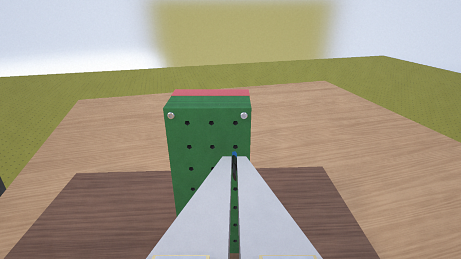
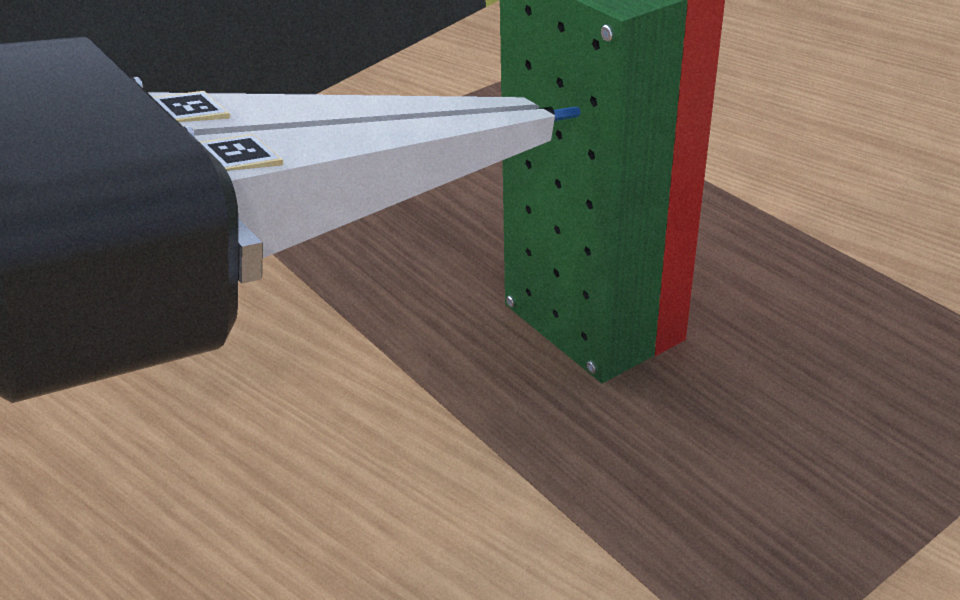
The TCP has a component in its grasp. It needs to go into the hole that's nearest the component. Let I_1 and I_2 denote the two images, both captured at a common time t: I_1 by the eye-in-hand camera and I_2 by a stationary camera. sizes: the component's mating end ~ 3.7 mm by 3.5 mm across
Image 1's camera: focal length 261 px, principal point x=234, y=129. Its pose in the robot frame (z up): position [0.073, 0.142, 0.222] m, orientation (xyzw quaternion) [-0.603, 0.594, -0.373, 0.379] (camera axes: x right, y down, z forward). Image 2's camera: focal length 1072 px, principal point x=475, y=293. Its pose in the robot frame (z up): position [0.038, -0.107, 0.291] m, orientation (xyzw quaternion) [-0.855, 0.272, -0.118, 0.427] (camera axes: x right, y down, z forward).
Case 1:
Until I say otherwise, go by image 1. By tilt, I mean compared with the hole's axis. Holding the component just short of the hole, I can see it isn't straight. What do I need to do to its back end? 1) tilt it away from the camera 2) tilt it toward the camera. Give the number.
1

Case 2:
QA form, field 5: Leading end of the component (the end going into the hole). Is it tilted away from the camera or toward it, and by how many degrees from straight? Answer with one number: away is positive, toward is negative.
11°
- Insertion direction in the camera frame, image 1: [0.00, -0.43, 0.90]
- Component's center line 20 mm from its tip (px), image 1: x=234, y=163
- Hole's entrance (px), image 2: x=593, y=101
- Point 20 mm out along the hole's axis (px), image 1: x=235, y=160

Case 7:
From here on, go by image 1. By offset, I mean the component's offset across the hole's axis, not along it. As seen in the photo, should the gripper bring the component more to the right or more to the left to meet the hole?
It should bring it more to the right.

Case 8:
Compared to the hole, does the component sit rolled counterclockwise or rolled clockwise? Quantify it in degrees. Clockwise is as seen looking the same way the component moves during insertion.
Hard to tell from this view: somewhere between 6° counterclockwise and 36° counterclockwise. I'd look again from closer, or from another side.
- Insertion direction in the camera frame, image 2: [0.81, -0.37, 0.44]
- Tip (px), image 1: x=234, y=153

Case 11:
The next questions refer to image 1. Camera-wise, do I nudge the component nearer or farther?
nearer
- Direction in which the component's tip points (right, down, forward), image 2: [0.81, -0.22, 0.55]
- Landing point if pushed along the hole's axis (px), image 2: x=591, y=106
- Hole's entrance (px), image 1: x=235, y=146
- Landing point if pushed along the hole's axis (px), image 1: x=234, y=149
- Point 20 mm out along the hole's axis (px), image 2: x=547, y=119
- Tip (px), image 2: x=577, y=111

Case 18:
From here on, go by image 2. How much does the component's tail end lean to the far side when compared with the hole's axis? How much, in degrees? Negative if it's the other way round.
-6
